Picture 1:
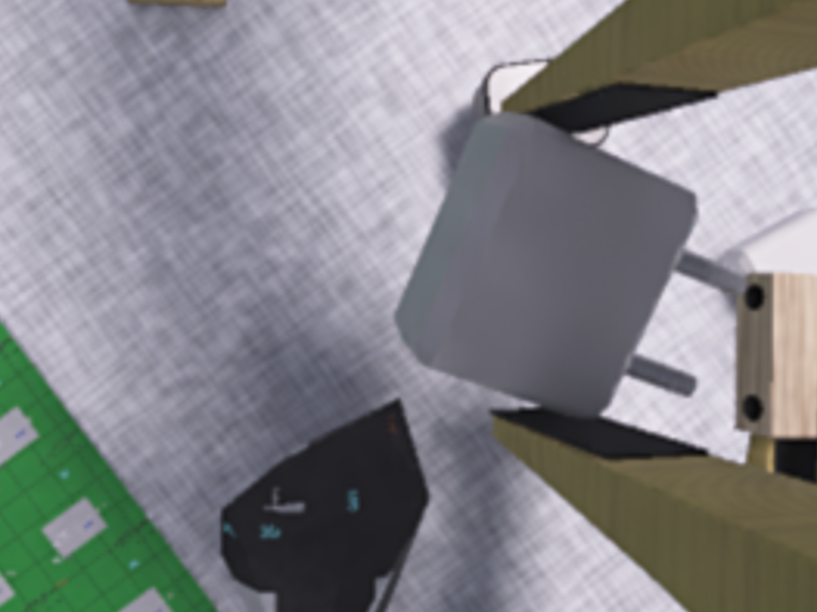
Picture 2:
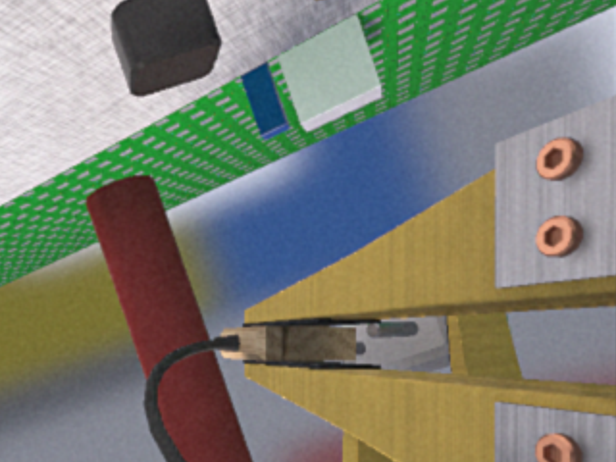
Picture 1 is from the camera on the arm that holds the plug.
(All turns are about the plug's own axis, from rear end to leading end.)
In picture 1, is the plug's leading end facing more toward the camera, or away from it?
away
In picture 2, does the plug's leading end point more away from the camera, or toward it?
toward
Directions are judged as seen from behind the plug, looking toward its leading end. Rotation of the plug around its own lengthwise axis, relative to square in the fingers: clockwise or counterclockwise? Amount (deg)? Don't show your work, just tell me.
clockwise, 14 degrees
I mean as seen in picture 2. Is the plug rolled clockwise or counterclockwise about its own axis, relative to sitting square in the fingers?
counterclockwise
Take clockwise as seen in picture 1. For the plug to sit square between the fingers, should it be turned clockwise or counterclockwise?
counterclockwise
